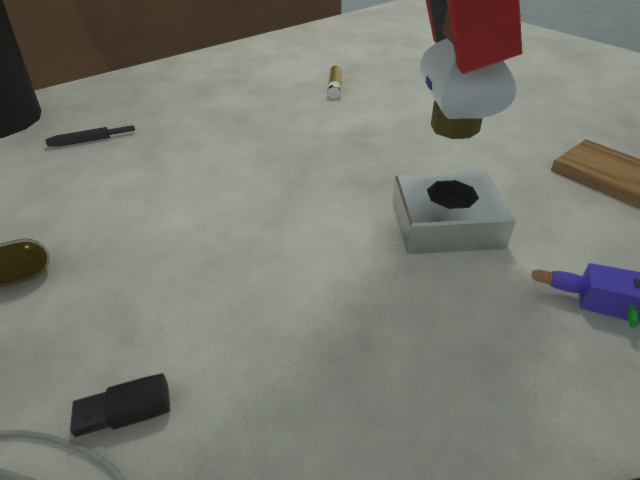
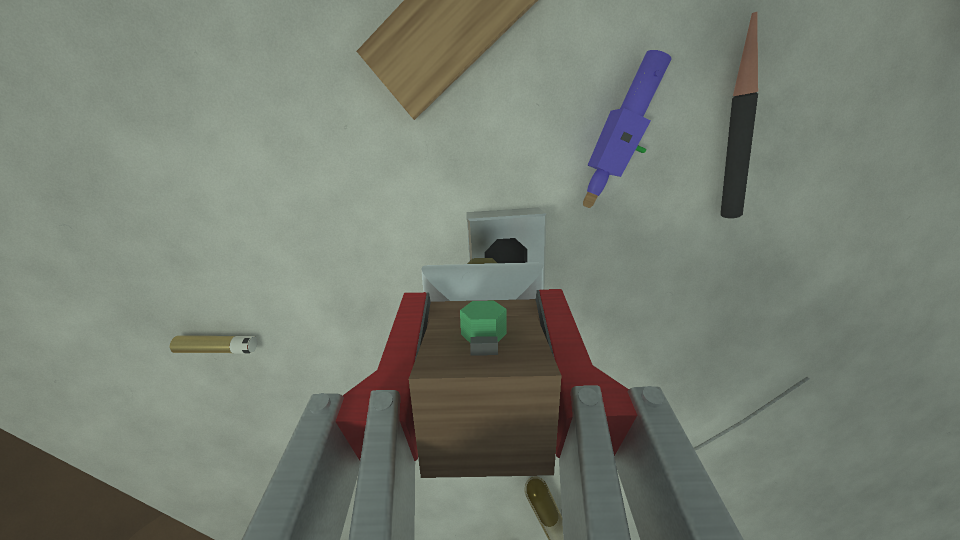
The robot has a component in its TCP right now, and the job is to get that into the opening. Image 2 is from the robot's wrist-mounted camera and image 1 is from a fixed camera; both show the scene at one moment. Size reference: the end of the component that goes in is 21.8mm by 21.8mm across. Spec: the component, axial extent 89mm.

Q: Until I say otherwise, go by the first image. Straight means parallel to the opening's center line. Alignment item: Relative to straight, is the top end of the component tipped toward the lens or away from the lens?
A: The top end is tipped 5° away from the lens.
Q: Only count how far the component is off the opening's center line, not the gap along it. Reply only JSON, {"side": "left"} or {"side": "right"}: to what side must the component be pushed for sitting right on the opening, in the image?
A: {"side": "right"}
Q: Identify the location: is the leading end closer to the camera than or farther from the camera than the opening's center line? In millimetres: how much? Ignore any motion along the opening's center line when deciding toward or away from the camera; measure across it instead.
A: farther, 14.9 mm
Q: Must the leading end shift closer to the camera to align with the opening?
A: yes
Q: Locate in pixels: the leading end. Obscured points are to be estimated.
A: (454, 129)
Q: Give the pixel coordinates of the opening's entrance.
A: (452, 194)
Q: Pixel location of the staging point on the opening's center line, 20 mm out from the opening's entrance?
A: (459, 159)
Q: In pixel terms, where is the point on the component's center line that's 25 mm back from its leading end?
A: (463, 77)
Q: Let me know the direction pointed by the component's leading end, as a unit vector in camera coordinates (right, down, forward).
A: [0.01, 0.80, 0.60]
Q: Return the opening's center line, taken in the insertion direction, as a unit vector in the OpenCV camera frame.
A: [0.03, 0.75, 0.66]
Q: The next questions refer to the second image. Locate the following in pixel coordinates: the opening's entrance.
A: (506, 259)
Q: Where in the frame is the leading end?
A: (482, 279)
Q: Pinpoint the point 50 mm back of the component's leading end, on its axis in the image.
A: (483, 335)
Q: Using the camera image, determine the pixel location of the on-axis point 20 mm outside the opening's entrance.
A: (512, 272)
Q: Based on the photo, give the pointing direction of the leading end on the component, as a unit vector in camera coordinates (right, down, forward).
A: [0.00, -0.34, 0.94]
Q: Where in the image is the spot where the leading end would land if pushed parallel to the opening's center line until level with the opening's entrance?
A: (478, 260)
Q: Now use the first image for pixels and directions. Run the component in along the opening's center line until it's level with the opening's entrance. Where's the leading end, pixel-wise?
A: (446, 176)
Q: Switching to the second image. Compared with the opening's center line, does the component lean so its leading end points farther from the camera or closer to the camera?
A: farther
